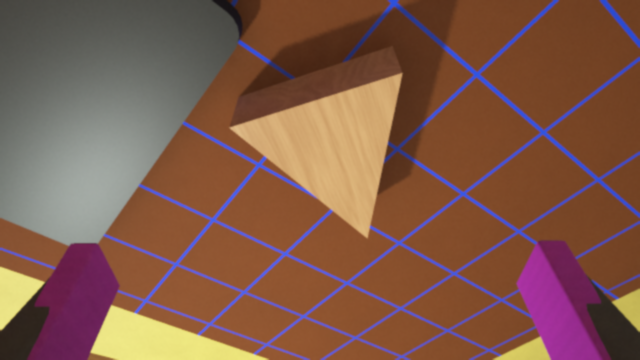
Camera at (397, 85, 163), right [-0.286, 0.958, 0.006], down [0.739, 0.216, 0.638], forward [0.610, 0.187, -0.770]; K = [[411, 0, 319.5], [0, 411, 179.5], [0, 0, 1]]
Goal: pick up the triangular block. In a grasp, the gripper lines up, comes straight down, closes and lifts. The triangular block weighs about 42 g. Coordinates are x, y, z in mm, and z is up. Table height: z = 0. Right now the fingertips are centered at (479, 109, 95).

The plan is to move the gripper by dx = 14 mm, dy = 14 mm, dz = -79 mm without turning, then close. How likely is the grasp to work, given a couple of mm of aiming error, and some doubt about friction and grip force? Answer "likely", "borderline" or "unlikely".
likely

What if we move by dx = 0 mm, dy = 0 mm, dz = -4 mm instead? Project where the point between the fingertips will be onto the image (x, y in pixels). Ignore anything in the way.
(318, 252)

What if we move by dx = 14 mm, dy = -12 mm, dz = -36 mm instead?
(273, 199)
